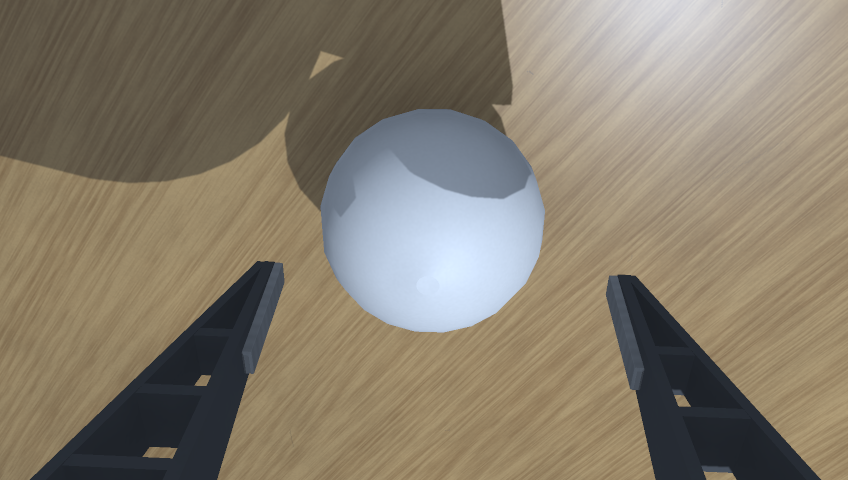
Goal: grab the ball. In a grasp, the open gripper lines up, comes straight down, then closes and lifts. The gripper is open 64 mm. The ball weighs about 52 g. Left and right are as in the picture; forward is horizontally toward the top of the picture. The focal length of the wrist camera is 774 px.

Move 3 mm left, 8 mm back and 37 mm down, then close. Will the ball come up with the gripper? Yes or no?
Yes
